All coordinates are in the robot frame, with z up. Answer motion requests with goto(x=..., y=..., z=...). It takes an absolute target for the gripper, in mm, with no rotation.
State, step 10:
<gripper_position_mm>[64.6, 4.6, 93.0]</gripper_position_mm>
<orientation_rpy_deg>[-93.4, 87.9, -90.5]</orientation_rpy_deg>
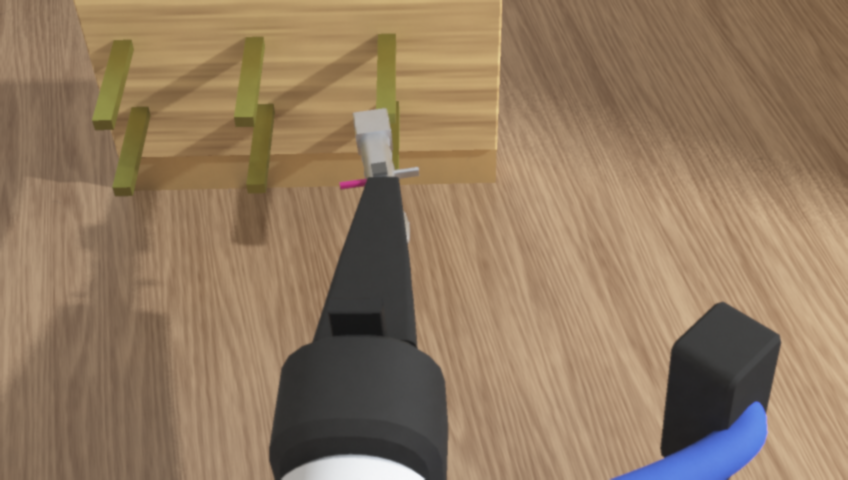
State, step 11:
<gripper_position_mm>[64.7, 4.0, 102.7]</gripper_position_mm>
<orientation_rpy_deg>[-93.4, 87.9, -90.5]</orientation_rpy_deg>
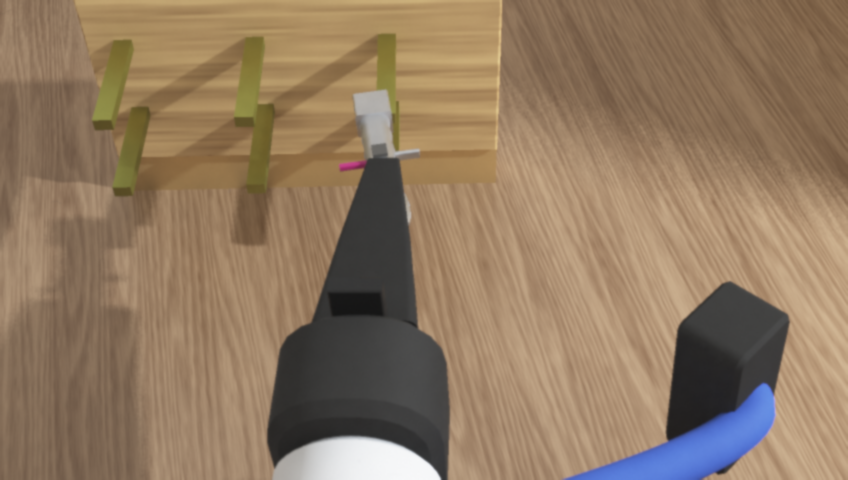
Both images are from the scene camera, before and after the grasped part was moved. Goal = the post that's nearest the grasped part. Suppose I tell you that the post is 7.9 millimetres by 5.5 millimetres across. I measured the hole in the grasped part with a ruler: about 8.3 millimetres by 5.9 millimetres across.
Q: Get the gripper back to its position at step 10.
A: goto(x=64.6, y=4.6, z=93.0)

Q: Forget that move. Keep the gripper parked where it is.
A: goto(x=64.7, y=4.0, z=102.7)
